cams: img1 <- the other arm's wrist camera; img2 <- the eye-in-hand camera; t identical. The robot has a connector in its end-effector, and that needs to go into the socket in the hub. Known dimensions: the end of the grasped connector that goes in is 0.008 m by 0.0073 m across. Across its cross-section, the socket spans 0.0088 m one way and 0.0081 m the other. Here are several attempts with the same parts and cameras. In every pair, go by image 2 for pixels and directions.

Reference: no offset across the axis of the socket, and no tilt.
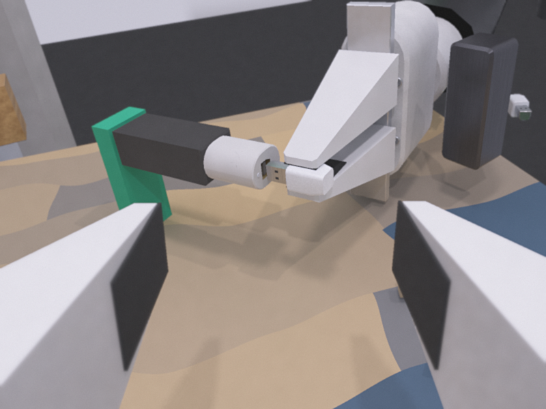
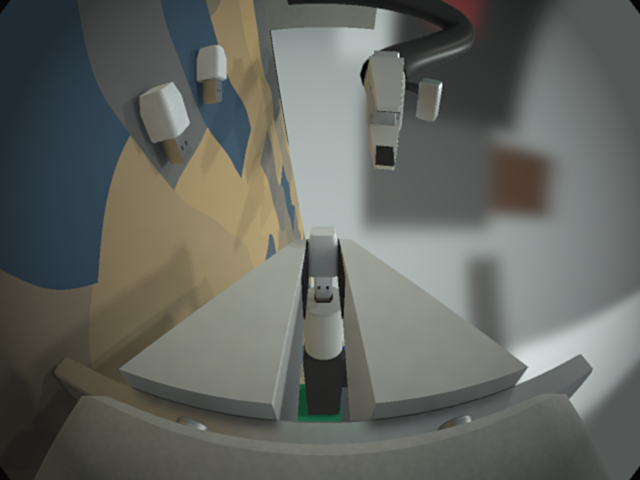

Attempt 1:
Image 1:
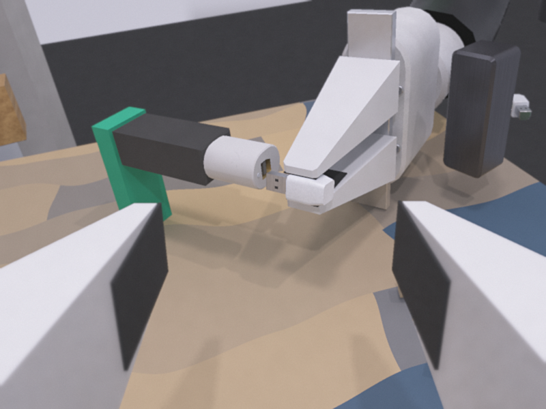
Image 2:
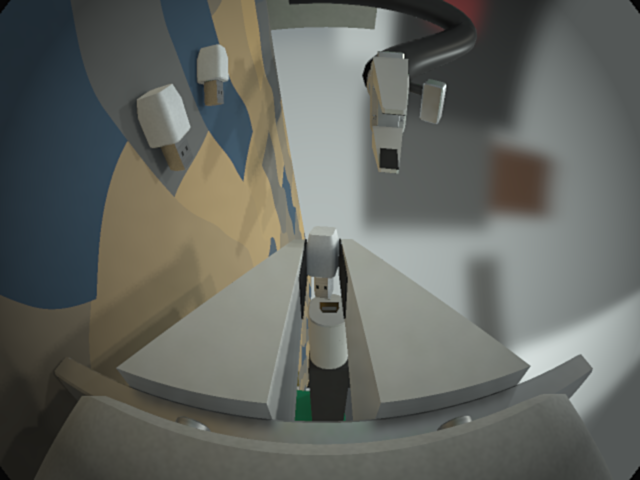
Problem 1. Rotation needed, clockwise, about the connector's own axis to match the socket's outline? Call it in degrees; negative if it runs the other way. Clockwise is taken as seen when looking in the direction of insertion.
-12
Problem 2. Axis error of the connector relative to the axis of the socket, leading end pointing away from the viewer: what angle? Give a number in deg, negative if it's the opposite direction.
0
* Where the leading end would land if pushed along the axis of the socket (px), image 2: (323, 301)

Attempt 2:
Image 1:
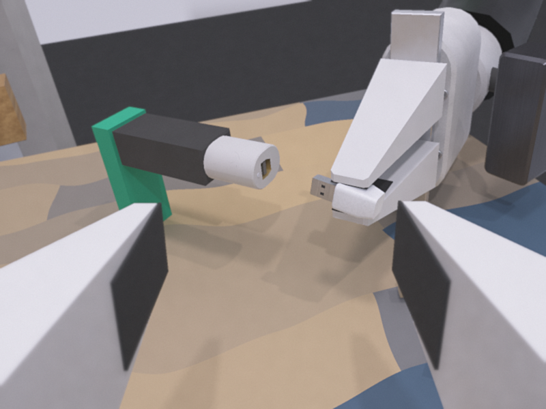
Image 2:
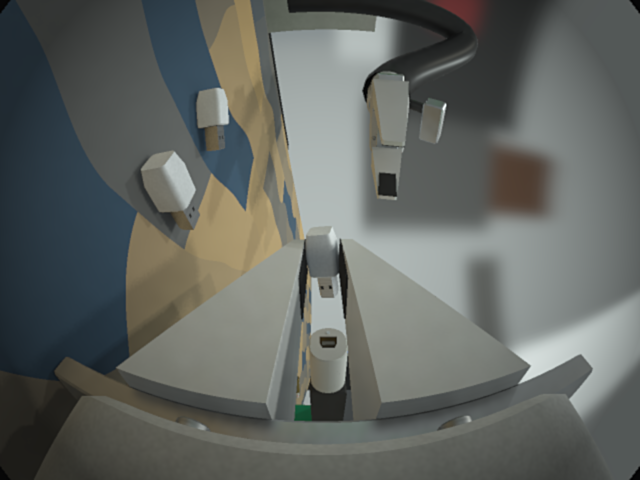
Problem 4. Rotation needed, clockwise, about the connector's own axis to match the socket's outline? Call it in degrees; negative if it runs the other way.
-9
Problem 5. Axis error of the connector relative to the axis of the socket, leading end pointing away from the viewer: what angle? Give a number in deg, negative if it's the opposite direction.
-1
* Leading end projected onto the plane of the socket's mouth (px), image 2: (328, 337)
